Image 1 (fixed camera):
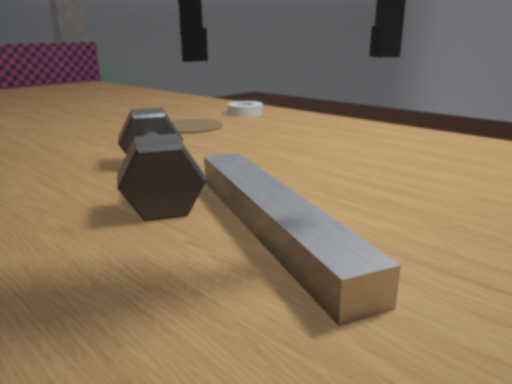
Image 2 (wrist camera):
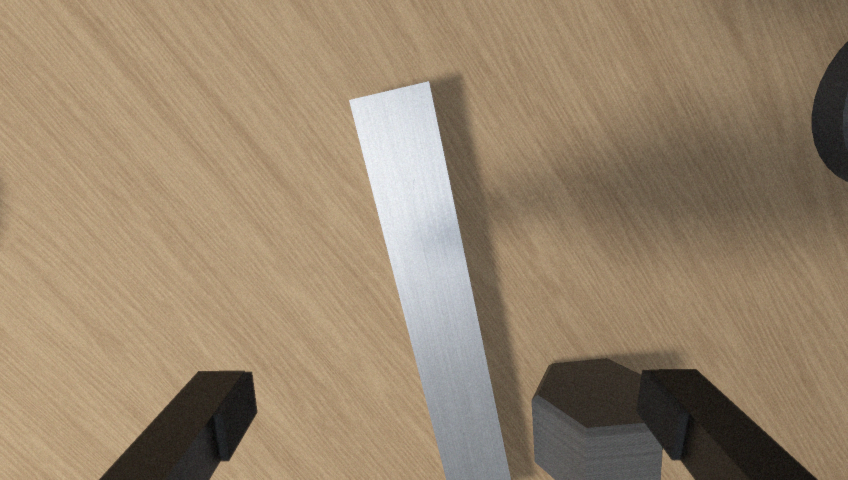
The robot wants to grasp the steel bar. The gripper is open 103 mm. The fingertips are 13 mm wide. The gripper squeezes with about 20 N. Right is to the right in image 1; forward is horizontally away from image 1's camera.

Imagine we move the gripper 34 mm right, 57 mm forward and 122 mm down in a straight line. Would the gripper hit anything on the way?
Yes.
